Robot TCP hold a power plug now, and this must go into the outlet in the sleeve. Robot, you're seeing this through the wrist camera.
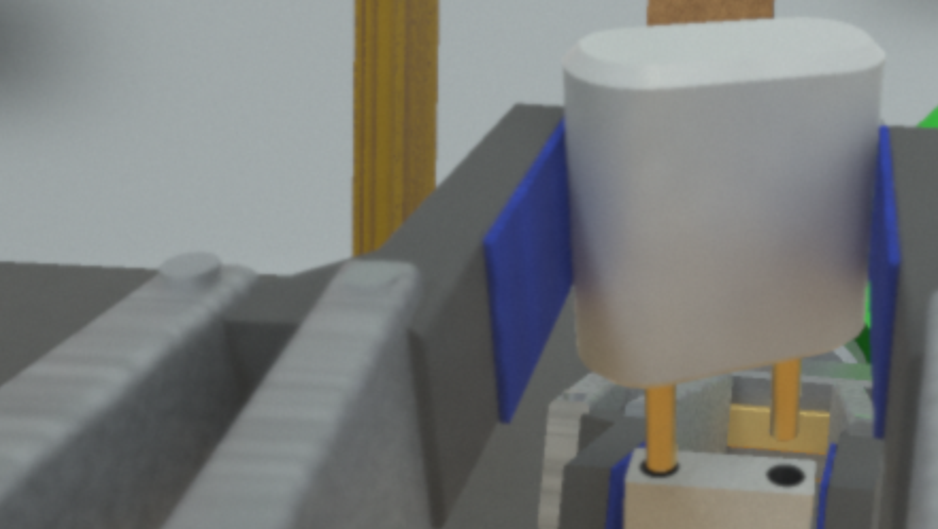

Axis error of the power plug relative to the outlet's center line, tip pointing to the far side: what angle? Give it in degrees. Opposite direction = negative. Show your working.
If it were straight, the power plug would be seen about 56° from end-on
It's seen about 53° from end-on
Its rear end leans 56 - 53 = 3° to the near side, so its tip points to the far side
Answer: +3
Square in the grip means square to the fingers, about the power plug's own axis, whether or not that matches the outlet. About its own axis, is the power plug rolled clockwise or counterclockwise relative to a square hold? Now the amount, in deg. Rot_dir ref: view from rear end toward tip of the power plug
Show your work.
Across its tip, its midline runs from (647, 467) to (796, 432)
Square in the fingers, that would run from (645, 446) to (802, 452)
So it's rolled about 25° counterclockwise
Answer: 25 degrees counterclockwise
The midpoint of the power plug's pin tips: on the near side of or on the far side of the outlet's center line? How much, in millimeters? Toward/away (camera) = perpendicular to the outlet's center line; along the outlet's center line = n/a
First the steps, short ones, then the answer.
Tip at (724, 449), outlet at (722, 471)
Gap along the axis ≈ 5.2 mm
Pushed straight in, it lands at (722, 478)
Its miss has a component of 7.4 px to the near side
Scale that way ≈ 3.93 px/mm
Offset = 7.4 / 3.93 = 1.9 mm
Answer: 1.9 mm to the near side
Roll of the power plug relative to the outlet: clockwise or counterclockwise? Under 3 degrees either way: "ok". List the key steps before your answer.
Across its tip, its midline runs from (647, 467) to (796, 432)
Matched to the outlet, that would run from (645, 446) to (802, 452)
So it's rolled about 25° counterclockwise
Answer: Counterclockwise
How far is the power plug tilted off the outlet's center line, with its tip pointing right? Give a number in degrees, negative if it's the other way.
+2
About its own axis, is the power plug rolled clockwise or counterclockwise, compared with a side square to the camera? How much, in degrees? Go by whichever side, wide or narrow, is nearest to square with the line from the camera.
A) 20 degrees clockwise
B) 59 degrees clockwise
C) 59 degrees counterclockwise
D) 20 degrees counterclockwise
D
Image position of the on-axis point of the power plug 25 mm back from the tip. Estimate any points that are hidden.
(726, 302)
